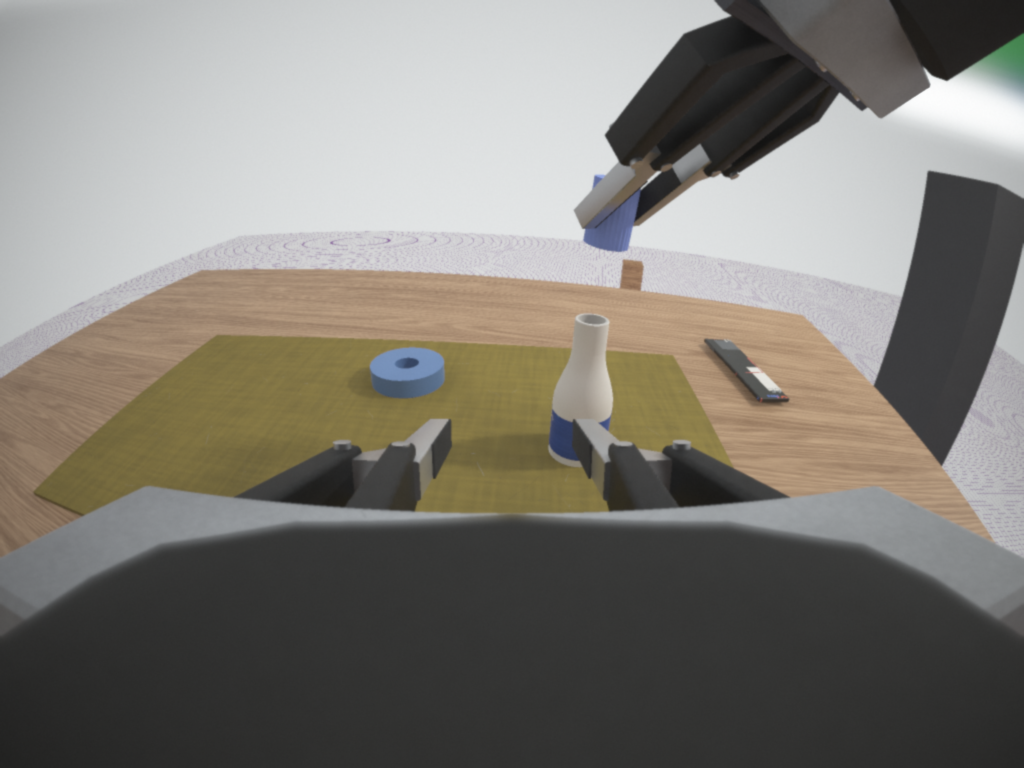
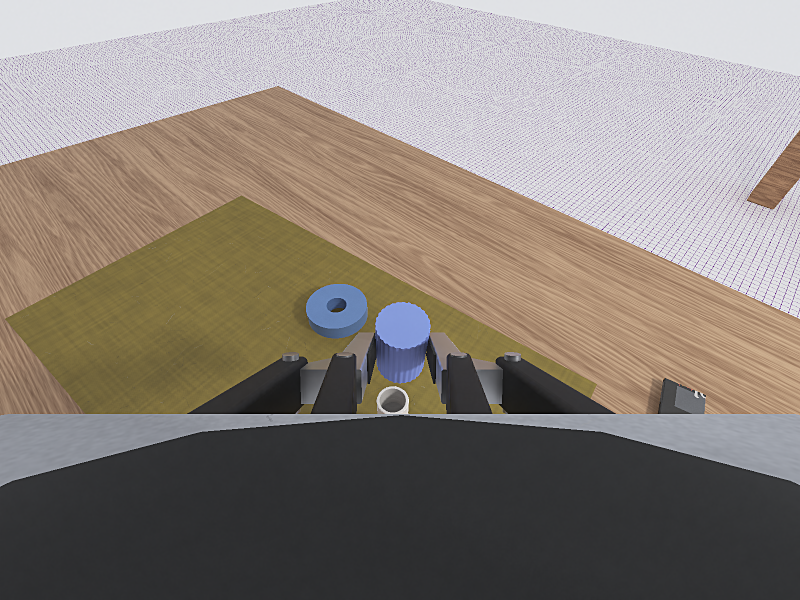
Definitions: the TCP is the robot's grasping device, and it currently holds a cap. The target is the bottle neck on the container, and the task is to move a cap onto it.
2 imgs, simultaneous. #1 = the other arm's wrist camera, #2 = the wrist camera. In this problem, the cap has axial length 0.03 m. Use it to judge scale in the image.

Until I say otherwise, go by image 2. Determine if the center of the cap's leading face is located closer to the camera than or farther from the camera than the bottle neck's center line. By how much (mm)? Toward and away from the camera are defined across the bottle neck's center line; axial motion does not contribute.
Closer, 0.6 mm
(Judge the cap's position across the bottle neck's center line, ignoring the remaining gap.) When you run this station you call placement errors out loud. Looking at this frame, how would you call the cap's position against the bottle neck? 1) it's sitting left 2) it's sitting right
2
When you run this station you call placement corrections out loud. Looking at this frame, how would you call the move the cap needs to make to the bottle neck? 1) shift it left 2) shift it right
1
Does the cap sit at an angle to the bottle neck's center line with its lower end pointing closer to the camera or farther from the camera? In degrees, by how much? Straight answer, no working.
Farther, 7°
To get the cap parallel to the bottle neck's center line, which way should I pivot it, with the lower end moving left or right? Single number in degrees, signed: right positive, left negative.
1
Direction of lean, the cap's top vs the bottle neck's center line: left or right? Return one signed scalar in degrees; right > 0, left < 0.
1
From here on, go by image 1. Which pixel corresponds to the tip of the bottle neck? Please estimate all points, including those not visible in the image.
(592, 319)
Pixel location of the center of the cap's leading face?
(605, 244)
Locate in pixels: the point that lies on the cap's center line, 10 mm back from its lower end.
(609, 222)
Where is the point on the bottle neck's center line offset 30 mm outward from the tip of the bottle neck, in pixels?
(598, 256)
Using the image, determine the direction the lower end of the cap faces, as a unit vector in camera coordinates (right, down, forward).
[-0.12, 0.82, 0.56]
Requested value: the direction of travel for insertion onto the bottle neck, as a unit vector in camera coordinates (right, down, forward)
[-0.03, 0.88, 0.48]
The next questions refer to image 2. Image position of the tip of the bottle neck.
(392, 400)
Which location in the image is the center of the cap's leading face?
(400, 361)
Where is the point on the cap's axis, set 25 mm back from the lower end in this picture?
(402, 331)
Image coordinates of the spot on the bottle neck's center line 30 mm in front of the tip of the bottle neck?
(392, 366)
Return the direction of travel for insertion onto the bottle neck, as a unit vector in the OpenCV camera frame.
[-0.02, 0.68, 0.74]
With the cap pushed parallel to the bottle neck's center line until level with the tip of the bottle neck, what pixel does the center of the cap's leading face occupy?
(399, 401)
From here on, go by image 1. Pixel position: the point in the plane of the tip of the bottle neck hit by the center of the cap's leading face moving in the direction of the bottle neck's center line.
(598, 318)
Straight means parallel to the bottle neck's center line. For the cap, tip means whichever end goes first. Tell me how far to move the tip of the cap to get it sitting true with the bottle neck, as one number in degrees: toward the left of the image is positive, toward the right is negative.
-6°
